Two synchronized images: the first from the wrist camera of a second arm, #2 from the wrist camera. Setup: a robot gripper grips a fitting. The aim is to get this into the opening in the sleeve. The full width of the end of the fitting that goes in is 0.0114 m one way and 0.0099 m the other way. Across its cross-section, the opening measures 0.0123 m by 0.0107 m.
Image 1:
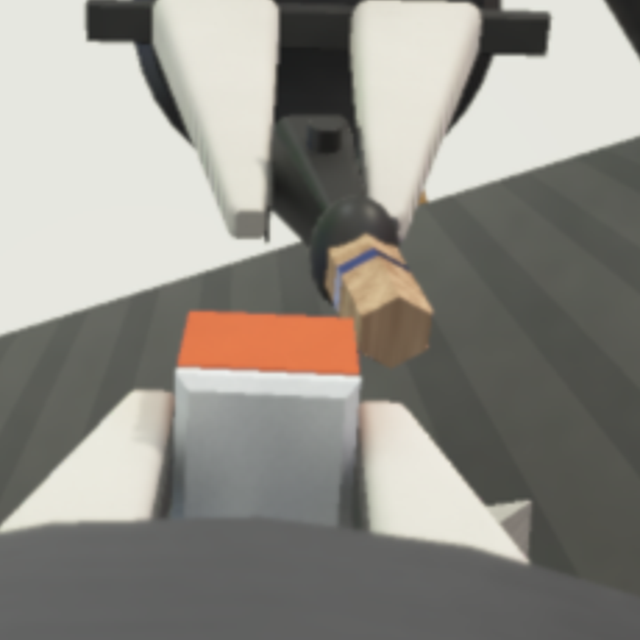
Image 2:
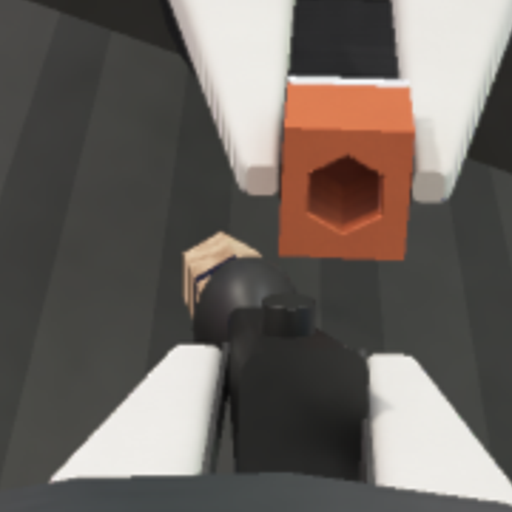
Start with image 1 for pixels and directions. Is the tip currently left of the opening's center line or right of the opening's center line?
Right
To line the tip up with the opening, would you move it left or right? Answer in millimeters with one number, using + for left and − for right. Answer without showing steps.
17
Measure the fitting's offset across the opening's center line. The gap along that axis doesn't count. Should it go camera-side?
Yes.
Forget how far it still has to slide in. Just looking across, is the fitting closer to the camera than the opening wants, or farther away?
farther away
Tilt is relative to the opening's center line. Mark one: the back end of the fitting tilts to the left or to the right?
left
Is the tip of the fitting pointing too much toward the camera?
No
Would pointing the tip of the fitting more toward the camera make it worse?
No
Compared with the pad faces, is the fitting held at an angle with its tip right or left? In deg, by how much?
11 degrees right
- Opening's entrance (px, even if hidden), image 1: [266, 398]
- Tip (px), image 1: [395, 332]
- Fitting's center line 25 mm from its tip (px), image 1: [354, 255]
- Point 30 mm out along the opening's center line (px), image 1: [270, 325]
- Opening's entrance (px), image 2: [345, 195]
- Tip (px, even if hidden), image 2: [219, 272]
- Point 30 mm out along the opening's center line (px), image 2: [345, 283]
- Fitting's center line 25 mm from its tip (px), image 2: [248, 328]
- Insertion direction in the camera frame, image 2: [0.11, -0.49, 0.87]
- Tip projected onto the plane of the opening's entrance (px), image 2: [232, 189]
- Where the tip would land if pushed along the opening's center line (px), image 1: [409, 404]
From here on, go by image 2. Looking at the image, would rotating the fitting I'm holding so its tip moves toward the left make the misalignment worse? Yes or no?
Yes
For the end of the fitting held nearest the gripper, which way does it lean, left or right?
right
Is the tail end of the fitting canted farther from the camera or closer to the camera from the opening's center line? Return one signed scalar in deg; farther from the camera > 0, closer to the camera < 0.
-11
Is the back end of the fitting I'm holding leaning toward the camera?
Yes.
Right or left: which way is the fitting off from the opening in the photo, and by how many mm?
Left, 17 mm
